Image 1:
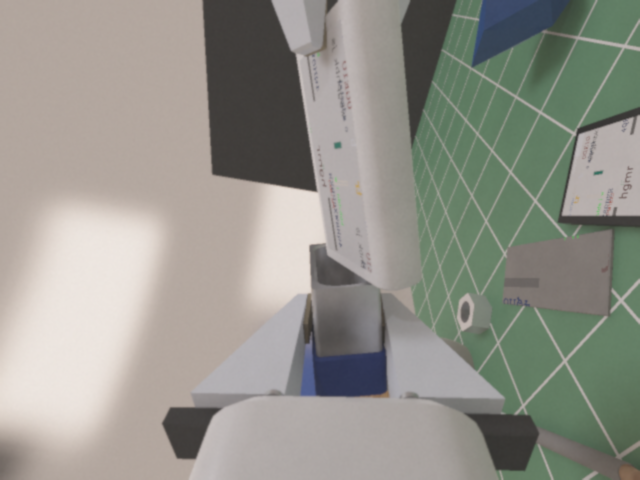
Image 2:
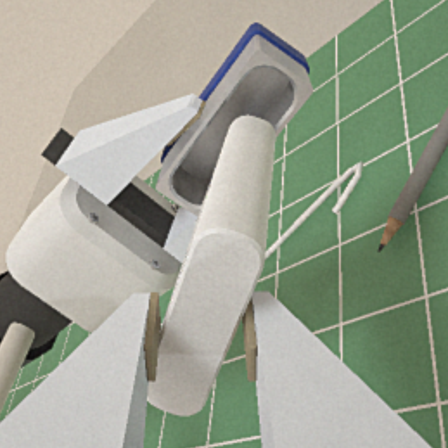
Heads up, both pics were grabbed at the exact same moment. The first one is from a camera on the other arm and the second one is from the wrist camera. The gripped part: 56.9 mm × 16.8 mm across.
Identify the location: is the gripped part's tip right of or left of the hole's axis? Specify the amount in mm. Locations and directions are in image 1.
13 mm right
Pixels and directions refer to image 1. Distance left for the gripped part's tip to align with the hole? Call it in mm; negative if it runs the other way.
13
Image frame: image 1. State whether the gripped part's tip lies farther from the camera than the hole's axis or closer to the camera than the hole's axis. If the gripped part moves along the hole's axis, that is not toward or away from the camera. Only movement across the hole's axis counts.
Closer
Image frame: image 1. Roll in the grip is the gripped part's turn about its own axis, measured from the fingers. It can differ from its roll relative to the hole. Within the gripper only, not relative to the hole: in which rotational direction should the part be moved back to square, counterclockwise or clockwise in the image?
Counterclockwise
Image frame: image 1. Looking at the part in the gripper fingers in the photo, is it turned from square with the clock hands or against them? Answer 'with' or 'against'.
with
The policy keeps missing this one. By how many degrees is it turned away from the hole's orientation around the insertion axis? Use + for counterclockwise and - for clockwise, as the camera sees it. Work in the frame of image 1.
18°
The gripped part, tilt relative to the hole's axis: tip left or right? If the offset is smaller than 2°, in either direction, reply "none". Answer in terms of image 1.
Right
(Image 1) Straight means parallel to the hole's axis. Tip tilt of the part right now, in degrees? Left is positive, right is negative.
-5°
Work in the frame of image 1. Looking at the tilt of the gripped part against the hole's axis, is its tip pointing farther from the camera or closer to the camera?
Farther
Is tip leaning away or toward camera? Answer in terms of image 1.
away
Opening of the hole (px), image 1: (337, 260)
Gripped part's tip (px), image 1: (367, 265)
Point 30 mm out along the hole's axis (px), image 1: (333, 191)
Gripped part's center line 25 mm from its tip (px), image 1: (360, 204)
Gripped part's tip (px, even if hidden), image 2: (232, 186)
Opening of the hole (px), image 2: (230, 141)
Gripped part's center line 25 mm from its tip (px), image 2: (225, 216)
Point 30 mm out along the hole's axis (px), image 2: (228, 176)
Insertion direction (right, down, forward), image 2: [0.11, -0.43, 0.90]
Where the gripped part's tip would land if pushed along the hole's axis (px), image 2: (232, 185)
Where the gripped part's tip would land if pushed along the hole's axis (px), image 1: (368, 267)
